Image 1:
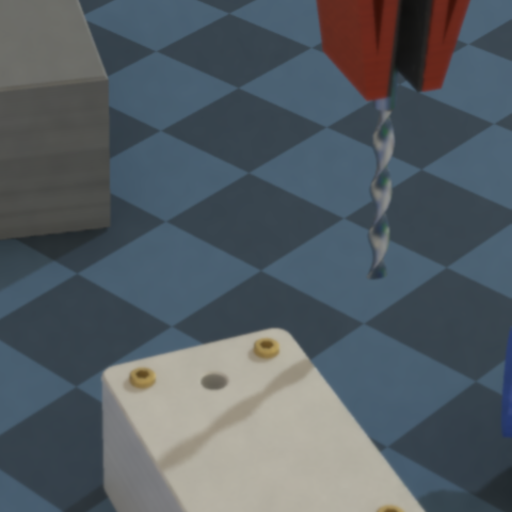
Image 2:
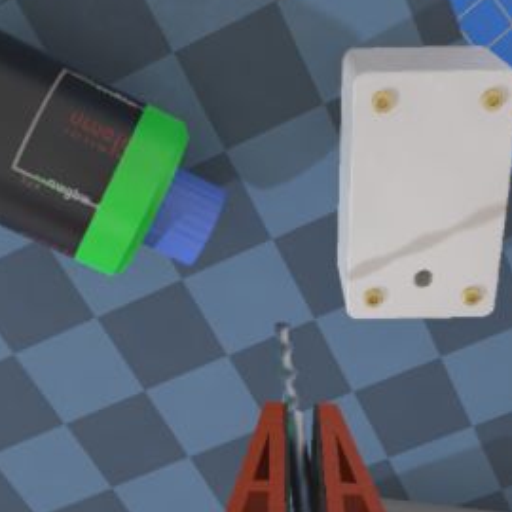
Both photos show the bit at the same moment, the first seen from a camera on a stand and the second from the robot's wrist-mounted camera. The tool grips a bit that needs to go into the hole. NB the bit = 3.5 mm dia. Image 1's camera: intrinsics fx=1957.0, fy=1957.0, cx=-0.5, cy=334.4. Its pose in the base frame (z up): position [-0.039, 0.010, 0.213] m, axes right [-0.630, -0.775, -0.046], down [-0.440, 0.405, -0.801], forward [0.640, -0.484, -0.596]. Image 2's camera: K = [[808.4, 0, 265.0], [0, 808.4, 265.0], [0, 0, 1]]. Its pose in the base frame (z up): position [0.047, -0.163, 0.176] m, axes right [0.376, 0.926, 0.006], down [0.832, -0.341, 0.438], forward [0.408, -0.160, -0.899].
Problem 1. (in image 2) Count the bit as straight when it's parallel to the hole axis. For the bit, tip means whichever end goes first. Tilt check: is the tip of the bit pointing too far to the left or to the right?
left
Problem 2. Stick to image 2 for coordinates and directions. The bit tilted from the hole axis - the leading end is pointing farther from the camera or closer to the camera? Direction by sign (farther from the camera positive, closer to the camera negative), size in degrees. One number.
-0.6
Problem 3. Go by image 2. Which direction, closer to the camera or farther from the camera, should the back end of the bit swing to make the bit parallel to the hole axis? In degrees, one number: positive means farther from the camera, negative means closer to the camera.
-0.6
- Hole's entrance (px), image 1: [213, 380]
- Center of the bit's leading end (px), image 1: [376, 276]
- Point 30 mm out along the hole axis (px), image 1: [217, 219]
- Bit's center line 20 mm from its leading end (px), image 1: [381, 169]
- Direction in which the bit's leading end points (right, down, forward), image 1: [0.08, 0.79, 0.60]
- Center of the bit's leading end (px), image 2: [282, 325]
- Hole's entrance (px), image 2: [424, 279]
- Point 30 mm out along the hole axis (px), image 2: [454, 355]
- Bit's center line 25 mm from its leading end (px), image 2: [291, 396]
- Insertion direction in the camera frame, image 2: [-0.01, -0.44, 0.90]
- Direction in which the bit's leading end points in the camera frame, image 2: [-0.04, -0.44, 0.90]
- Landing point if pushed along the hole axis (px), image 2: [281, 306]
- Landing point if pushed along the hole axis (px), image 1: [373, 317]
